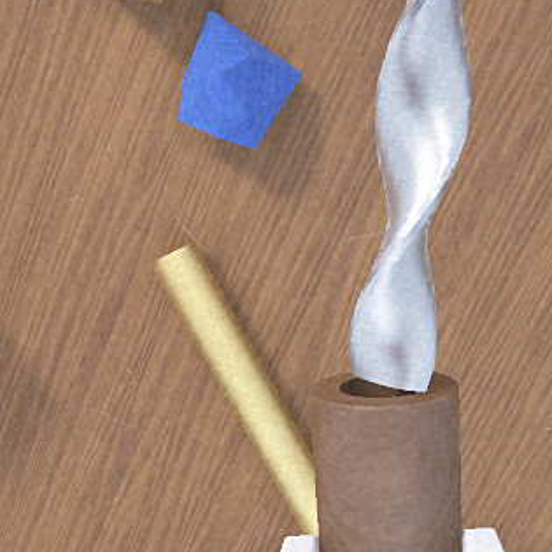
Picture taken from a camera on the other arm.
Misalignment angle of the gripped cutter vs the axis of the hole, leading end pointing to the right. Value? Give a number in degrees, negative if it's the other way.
-9

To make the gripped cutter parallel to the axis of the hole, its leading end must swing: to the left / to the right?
right

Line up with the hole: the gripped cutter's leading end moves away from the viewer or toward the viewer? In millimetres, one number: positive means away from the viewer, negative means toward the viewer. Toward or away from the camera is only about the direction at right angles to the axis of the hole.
+2.6

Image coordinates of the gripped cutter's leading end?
(387, 380)

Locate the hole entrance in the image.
(383, 385)

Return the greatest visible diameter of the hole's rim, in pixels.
89

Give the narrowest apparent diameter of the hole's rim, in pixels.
23

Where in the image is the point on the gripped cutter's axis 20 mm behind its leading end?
(405, 239)

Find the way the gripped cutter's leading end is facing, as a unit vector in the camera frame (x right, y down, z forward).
[-0.12, 0.95, 0.29]

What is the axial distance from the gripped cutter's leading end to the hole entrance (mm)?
1.5

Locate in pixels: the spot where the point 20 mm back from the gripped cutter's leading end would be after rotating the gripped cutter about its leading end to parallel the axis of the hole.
(382, 238)

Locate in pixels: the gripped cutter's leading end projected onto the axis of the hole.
(383, 375)

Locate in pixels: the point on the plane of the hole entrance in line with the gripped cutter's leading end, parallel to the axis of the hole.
(388, 390)
